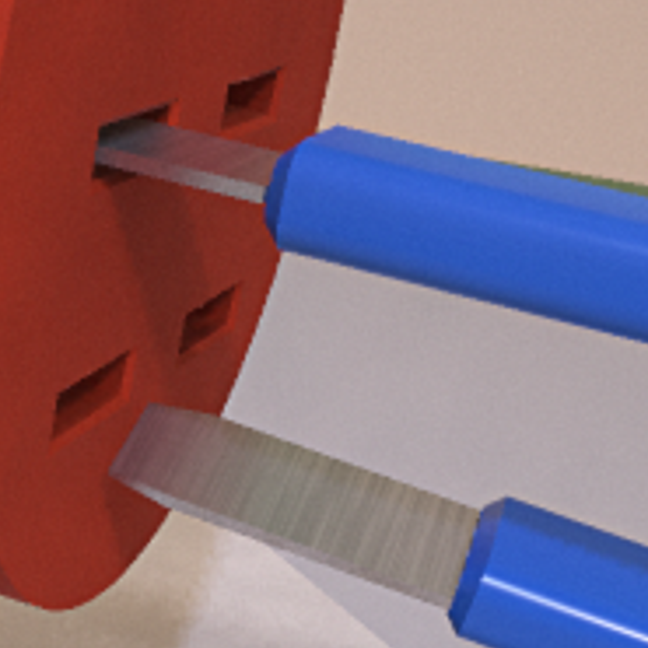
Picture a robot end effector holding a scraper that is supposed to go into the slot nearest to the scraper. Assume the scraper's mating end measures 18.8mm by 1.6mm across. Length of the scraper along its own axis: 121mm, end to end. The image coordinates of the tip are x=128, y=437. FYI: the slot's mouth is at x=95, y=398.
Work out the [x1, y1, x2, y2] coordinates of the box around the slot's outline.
[52, 352, 134, 448]
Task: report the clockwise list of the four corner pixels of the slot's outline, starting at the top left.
x=59, y=399, x=134, y=352, x=127, y=397, x=52, y=448
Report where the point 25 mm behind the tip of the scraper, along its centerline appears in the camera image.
x=332, y=510
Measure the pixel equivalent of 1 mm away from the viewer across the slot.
2.8
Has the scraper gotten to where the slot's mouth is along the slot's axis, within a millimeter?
Yes
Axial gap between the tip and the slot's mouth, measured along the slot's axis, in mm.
1 mm
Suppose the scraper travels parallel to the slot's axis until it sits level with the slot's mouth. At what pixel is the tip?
x=121, y=435
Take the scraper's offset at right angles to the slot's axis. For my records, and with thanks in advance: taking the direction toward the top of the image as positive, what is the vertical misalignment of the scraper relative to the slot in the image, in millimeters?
-3 mm
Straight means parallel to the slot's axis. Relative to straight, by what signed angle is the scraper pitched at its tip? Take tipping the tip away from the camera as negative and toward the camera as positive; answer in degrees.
+8.4°
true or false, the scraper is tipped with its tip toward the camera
true
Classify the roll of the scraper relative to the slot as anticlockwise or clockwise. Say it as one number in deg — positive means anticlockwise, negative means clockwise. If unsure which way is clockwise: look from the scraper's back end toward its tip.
13.1
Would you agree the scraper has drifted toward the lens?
No
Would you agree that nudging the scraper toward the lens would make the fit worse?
No
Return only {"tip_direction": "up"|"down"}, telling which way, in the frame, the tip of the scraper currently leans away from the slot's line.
{"tip_direction": "up"}
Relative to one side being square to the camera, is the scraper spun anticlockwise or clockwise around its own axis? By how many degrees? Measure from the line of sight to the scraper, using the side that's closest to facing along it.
33.4° anticlockwise
